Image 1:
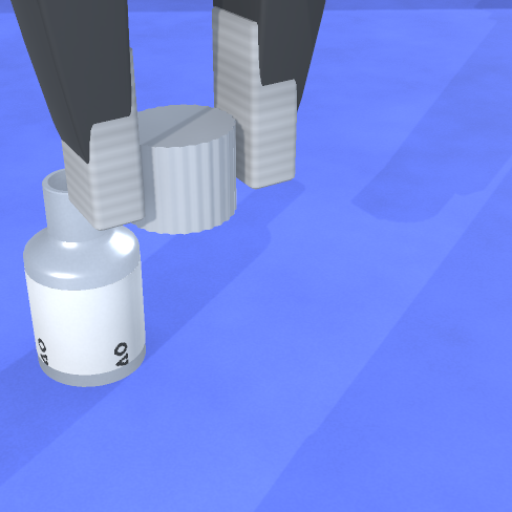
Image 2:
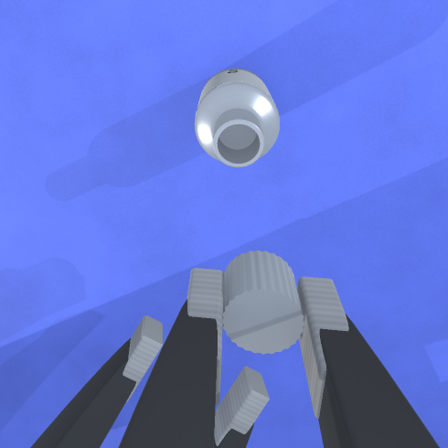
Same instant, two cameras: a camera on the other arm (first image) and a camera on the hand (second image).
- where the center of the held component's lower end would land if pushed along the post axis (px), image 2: [256, 263]
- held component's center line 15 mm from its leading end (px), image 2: [262, 316]
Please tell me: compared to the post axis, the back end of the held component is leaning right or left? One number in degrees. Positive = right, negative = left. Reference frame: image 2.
-1
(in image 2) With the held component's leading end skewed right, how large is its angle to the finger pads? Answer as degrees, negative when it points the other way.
0
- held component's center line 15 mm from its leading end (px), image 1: [176, 136]
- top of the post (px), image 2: [238, 144]
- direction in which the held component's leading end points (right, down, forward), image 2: [0.12, -0.31, 0.94]
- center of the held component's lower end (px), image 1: [180, 207]
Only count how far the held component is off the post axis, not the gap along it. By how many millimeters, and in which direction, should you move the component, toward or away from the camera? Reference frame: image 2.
42.9 mm toward the camera
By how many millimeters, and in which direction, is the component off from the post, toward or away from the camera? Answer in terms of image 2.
42.9 mm away from the camera
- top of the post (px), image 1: [74, 179]
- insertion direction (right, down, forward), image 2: [0.11, -0.32, 0.94]
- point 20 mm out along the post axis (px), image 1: [65, 99]
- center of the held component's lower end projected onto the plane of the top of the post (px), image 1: [181, 246]
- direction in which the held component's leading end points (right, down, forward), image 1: [0.08, 0.85, 0.52]
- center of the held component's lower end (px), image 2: [258, 280]
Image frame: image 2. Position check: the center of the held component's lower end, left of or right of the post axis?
right
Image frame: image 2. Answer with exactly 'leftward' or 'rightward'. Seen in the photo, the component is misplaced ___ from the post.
rightward
